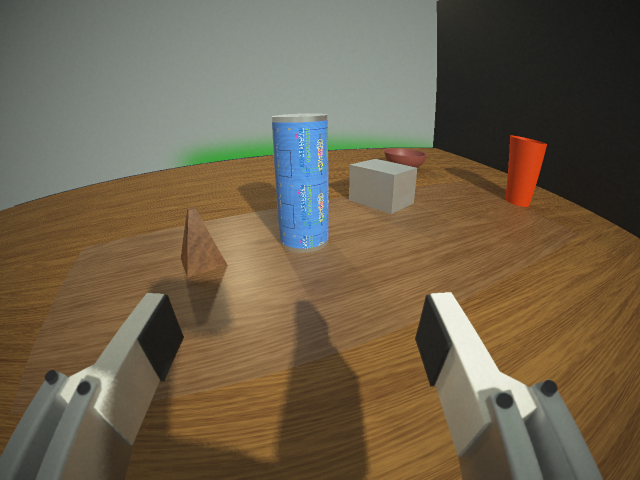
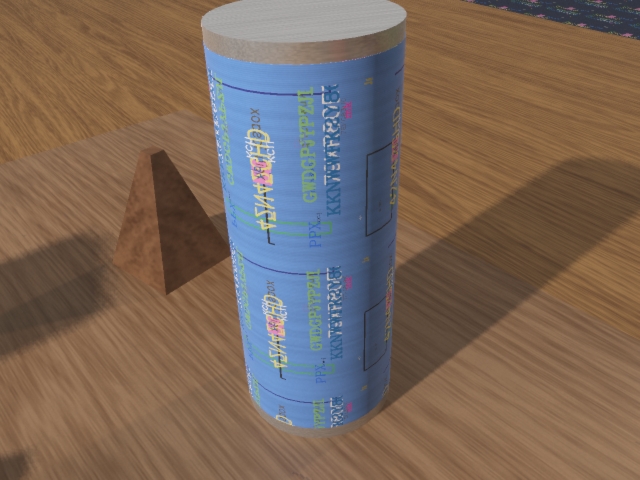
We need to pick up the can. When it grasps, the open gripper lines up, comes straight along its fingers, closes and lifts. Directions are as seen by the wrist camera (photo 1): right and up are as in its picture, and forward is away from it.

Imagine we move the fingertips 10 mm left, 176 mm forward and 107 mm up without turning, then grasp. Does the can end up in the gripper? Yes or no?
Yes
